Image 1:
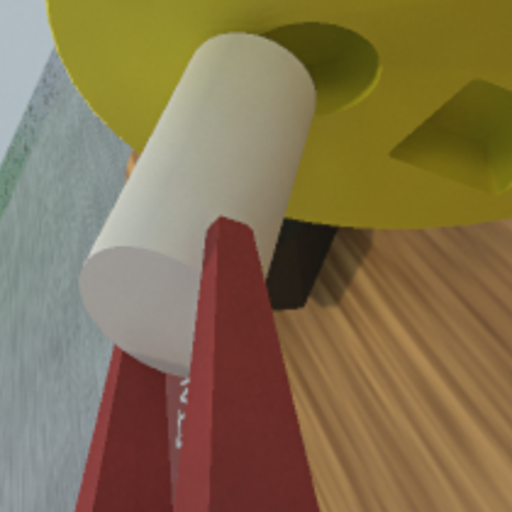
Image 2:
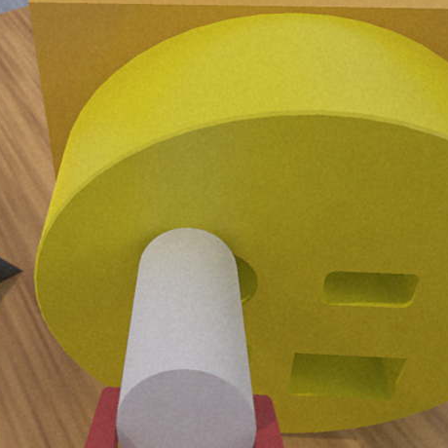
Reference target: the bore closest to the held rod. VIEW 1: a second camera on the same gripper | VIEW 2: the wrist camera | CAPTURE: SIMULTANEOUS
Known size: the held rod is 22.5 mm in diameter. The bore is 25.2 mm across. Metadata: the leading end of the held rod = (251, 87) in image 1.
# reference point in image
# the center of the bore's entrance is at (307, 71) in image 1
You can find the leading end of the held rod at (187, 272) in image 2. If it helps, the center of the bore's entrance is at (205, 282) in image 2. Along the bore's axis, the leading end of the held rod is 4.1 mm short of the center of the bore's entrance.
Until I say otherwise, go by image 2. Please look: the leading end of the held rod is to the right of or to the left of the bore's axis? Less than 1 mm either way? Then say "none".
Left
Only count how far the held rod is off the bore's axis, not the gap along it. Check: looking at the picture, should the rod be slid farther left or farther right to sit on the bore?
Farther right
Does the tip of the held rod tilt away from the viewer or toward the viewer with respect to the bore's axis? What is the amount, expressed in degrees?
Away, 20 degrees
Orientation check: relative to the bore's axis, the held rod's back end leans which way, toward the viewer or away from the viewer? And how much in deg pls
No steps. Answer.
Toward, 20 degrees
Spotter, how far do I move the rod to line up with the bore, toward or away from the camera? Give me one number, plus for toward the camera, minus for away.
-9.2 mm
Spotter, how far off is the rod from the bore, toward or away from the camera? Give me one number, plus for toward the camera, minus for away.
+9.2 mm
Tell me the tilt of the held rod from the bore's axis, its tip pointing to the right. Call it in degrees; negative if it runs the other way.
-1
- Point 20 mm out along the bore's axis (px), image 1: (320, 174)
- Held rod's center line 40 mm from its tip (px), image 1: (172, 282)
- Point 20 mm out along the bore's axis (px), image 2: (205, 361)
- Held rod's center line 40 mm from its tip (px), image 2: (186, 405)
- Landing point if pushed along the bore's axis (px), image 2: (188, 257)
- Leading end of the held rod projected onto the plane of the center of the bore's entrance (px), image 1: (250, 68)
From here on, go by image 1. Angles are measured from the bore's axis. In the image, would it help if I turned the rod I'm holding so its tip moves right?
No
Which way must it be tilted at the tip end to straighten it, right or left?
left
